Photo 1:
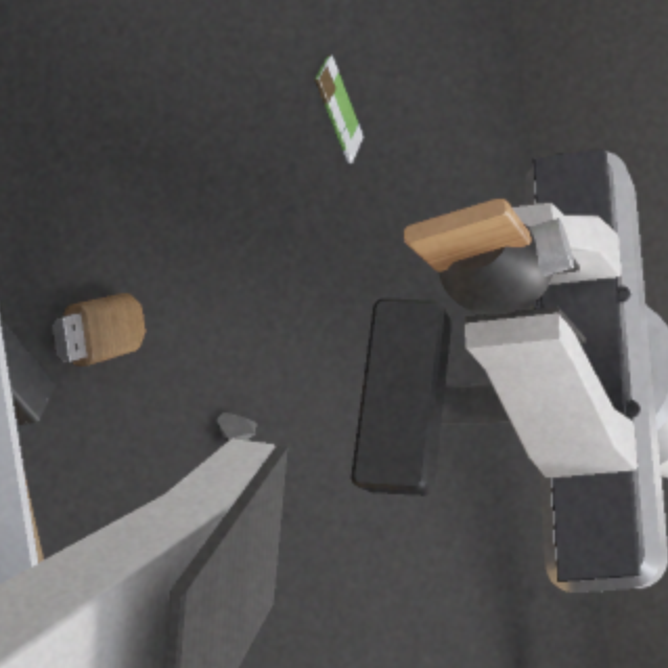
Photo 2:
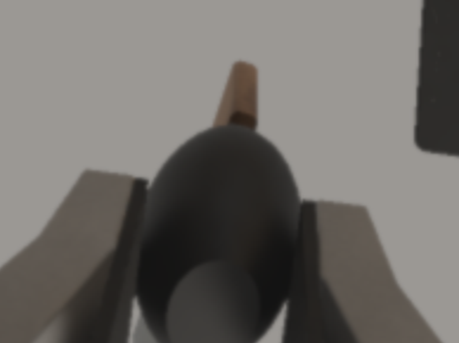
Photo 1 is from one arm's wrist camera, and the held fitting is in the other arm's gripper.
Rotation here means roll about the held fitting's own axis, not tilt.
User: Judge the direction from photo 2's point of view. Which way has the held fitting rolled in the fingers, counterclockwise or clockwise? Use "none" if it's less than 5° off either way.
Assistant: Clockwise
